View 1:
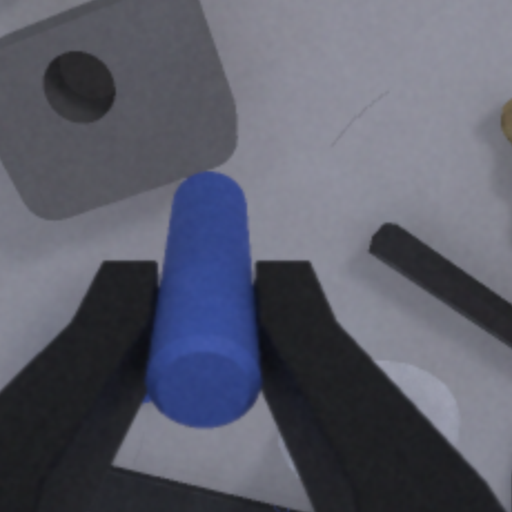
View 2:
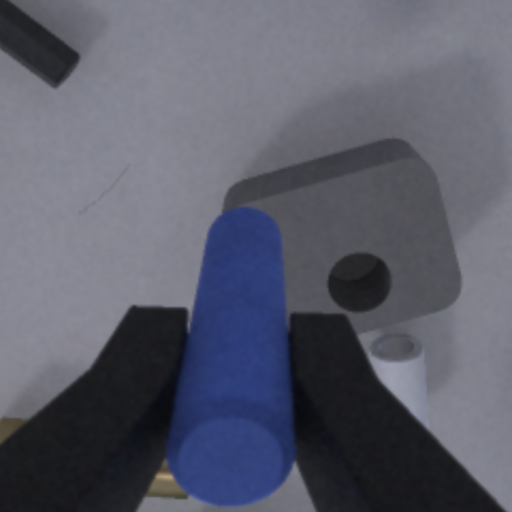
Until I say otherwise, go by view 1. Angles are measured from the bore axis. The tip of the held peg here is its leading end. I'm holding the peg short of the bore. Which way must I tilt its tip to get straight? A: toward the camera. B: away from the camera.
A
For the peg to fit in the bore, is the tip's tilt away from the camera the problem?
Yes
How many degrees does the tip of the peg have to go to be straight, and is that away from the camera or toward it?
2°, toward the camera
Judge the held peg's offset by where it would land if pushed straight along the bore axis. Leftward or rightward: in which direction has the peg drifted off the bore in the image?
Rightward
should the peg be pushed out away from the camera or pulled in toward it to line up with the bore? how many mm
pulled in toward the camera, 8.6 mm
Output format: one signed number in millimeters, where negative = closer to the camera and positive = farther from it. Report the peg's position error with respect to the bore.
8.6
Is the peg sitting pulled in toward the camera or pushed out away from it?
Pushed out away from the camera, 8.6 mm.
